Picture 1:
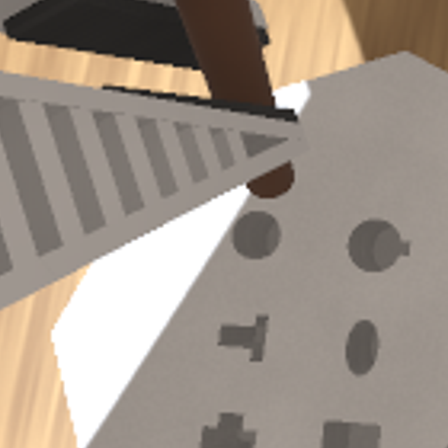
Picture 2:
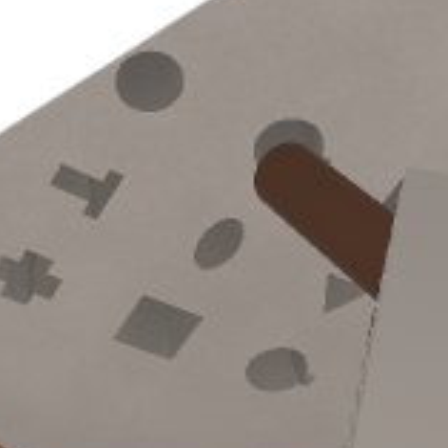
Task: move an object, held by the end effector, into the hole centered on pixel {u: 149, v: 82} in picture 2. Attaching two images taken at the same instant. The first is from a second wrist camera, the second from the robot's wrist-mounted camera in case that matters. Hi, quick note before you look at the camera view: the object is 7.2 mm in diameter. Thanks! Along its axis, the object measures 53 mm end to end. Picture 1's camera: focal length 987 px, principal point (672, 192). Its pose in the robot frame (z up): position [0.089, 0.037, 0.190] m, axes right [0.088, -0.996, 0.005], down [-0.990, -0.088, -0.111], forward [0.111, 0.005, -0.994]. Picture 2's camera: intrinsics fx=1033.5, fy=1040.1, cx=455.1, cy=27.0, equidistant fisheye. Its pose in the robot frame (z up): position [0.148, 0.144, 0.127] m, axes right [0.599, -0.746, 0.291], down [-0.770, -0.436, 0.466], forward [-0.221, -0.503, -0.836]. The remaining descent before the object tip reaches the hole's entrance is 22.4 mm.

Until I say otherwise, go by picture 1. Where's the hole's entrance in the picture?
(256, 235)
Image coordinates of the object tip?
(269, 176)
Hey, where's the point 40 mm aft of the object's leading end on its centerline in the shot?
(224, 36)
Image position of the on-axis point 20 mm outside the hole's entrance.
(202, 226)
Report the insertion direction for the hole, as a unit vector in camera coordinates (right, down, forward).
[-0.01, 0.11, 0.99]
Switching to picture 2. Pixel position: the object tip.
(284, 174)
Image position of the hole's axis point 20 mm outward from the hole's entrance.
(158, 181)
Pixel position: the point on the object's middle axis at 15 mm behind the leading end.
(363, 238)
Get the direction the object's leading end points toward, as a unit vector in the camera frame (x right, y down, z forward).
[-0.61, -0.28, 0.74]
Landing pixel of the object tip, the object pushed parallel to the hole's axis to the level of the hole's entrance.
(256, 65)
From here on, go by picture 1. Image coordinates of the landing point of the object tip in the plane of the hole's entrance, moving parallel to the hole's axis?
(320, 193)
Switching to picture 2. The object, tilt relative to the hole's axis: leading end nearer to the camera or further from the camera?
further
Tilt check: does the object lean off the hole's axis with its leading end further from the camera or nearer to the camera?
further
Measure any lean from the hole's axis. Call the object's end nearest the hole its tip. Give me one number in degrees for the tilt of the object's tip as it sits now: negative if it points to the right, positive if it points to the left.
+21°
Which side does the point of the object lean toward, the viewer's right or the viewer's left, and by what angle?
The viewer's left, 21°
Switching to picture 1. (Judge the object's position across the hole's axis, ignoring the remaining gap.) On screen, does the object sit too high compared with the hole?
Yes
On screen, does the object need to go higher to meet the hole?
No
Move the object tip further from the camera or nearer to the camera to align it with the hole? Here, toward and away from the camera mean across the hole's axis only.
further
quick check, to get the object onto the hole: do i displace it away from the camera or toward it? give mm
away from the camera, 9.0 mm
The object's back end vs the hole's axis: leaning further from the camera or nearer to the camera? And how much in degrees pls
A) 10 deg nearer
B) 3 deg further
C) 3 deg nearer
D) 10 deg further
A
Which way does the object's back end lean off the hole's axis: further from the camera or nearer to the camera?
nearer
